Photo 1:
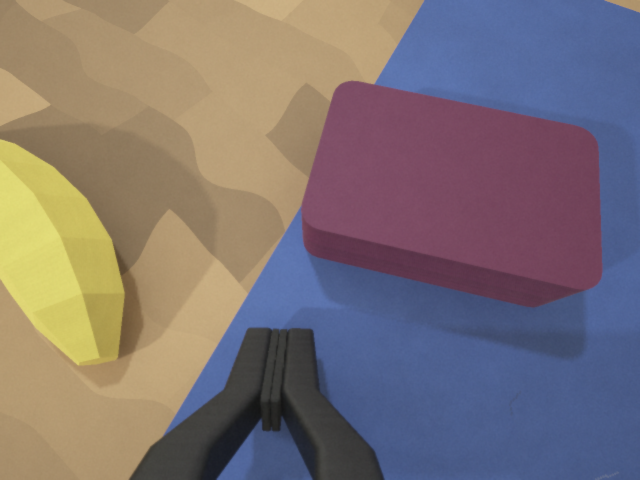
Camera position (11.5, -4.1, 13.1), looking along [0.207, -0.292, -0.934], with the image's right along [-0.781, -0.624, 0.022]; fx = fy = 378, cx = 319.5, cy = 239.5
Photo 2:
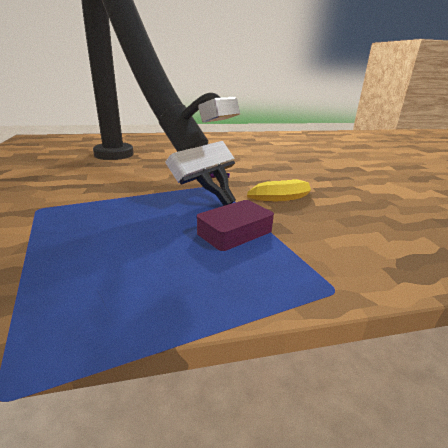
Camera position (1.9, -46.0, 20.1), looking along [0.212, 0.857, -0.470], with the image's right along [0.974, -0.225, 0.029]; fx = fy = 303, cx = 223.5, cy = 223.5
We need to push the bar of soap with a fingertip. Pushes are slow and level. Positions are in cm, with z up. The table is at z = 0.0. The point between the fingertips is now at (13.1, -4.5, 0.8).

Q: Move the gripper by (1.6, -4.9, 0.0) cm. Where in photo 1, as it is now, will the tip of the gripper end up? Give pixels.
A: (336, 204)

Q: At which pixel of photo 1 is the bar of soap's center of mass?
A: (442, 193)

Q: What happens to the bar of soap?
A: It slides, and turns clockwise by about 20° (seen from above).
